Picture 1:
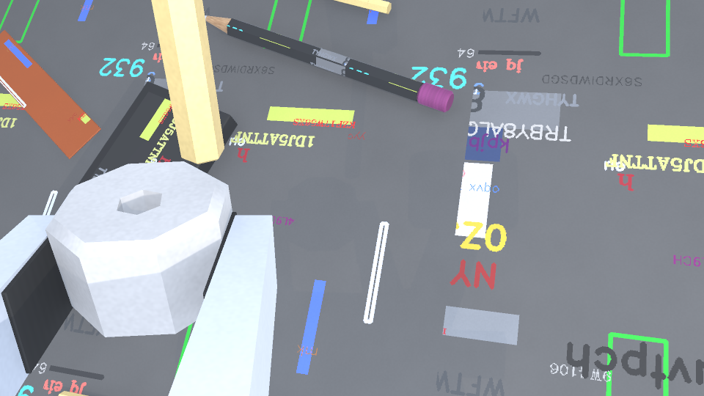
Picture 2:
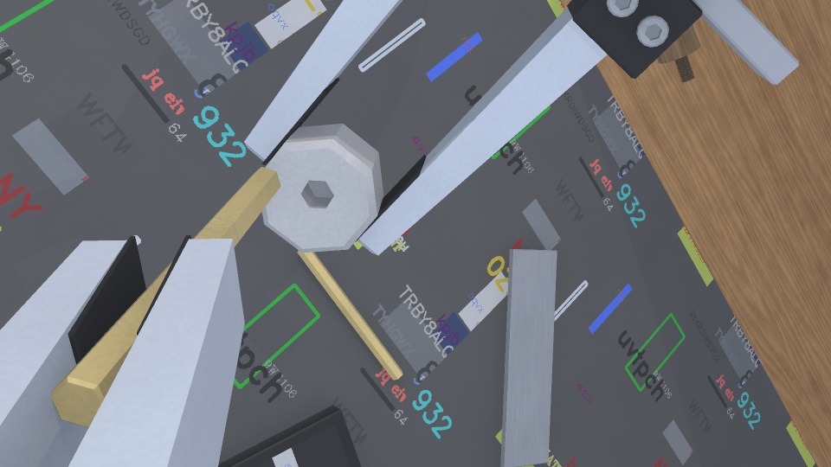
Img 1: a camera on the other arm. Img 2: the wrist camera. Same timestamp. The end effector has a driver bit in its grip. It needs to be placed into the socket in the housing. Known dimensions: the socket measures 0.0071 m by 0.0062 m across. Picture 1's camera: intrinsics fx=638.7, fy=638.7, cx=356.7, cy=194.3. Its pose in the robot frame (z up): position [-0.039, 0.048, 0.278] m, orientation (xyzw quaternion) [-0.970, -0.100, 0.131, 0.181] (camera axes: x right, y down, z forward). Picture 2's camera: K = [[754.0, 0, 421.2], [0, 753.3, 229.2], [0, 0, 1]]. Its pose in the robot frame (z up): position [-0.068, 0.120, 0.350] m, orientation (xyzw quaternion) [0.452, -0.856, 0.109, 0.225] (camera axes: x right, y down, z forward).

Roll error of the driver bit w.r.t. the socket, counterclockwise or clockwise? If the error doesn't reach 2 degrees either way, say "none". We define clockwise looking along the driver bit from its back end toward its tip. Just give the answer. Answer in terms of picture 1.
clockwise
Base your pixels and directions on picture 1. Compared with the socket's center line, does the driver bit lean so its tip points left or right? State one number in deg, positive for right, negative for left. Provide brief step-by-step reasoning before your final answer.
Tip at (203, 155)
20 mm back along its center line: (180, 19)
If it were straight, that would be at (179, 19)
The difference has a component of 0.9 px right
At about 7.9 px/mm, that's 0.9 / 7.9 = 0.1 mm
Its back end leans asin(0.1 / 20) = 0° that way
So: 0
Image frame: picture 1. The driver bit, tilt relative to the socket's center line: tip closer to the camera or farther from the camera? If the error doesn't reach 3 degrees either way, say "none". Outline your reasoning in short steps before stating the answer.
Tip at (203, 155)
20 mm back along its center line: (180, 19)
If it were straight, that would be at (179, 19)
The difference has a component of 0.2 px closer to the camera
At about 2.23 px/mm, that's 0.2 / 2.23 = 0.1 mm
Its back end leans asin(0.1 / 20) = 0° that way
So: none
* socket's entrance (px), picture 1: (139, 201)
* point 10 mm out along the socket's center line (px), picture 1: (125, 141)
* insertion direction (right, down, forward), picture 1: [0.03, 0.85, 0.53]
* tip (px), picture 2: (266, 181)
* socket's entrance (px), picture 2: (317, 194)
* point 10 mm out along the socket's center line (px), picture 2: (308, 210)
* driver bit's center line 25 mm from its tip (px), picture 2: (231, 222)
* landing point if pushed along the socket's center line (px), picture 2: (273, 172)
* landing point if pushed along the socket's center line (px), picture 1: (210, 191)
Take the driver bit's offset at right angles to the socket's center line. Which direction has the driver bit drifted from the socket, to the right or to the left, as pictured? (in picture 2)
It has drifted to the left.
